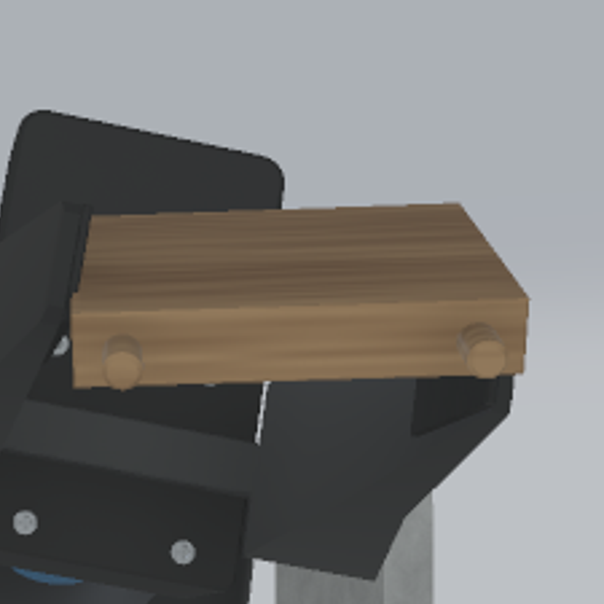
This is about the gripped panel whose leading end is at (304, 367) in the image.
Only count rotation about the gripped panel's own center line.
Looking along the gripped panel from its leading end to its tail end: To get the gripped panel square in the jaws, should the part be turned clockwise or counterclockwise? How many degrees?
15° clockwise
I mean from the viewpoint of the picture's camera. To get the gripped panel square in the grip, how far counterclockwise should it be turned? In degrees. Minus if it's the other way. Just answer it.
-15
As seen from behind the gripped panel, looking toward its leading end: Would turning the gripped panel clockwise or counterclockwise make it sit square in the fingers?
counterclockwise
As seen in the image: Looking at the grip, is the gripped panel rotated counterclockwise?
yes
